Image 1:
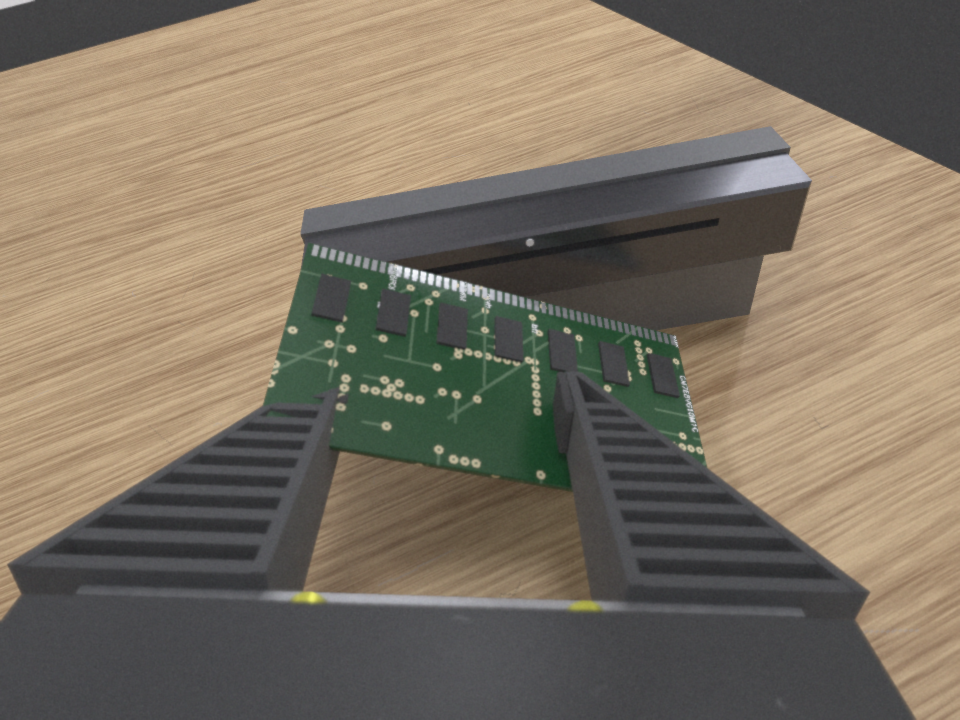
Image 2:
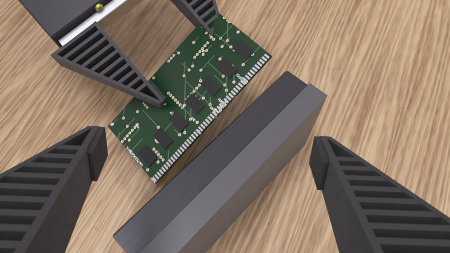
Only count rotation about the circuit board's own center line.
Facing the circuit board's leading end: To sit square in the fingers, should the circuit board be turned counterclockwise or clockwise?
Clockwise

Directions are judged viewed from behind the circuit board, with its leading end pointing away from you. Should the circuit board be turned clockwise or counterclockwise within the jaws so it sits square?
Counterclockwise

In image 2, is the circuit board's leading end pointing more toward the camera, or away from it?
Toward
